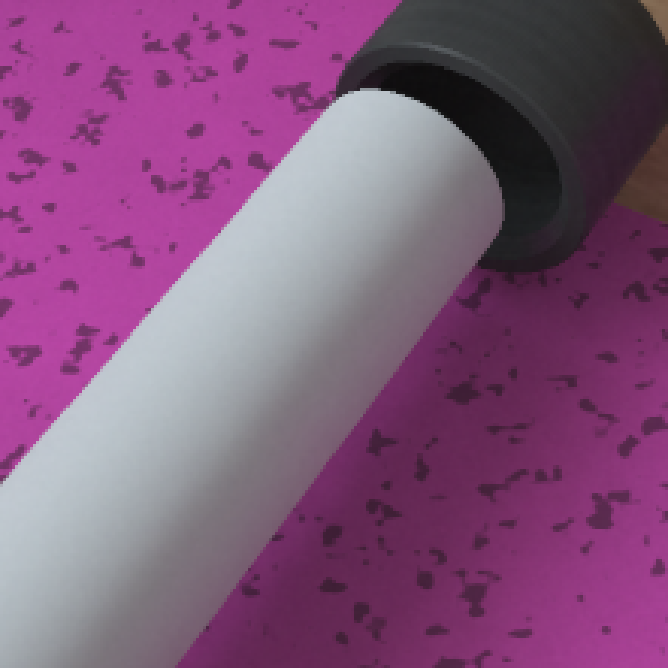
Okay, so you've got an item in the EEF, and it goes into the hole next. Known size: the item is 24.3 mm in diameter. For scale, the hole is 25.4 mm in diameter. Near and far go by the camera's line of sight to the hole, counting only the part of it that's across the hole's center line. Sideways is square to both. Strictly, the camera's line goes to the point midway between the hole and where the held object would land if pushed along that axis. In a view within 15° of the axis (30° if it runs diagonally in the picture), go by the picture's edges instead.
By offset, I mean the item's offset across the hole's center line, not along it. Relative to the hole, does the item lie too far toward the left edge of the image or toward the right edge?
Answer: It lies too far toward the left edge.
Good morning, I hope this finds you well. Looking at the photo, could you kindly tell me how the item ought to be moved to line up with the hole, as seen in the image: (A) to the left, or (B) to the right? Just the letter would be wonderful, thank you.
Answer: B
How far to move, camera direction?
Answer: 2 mm toward the camera.
